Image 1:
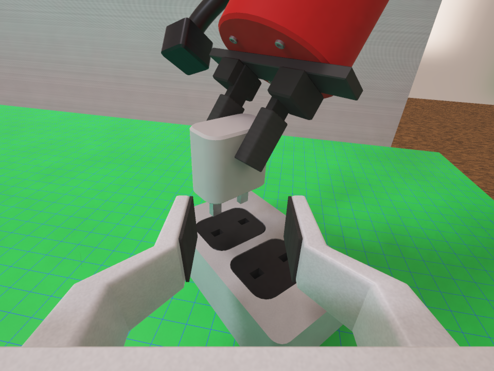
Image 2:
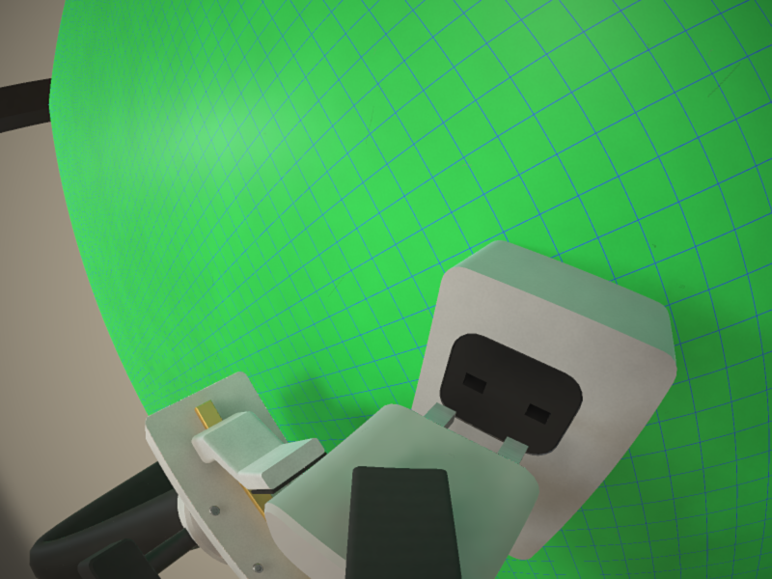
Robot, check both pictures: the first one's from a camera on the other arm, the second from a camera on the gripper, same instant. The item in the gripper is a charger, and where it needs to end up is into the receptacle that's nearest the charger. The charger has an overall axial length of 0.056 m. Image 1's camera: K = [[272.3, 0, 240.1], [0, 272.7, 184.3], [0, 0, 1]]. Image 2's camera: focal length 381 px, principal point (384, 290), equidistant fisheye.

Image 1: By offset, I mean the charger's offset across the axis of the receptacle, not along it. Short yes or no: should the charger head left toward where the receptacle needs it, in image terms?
No

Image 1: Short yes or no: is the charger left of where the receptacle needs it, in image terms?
Yes

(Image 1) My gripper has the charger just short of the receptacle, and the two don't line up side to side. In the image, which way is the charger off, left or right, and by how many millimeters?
Left, 1.4 mm

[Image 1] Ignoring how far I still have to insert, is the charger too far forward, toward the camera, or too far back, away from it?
It's too far forward.

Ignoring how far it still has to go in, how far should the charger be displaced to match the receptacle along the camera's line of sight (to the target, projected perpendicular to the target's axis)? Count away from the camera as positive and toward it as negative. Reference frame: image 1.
+0.7 mm

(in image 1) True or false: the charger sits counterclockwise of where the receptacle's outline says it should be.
True.

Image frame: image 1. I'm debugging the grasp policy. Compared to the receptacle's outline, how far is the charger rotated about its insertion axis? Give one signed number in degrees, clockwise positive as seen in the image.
-3°
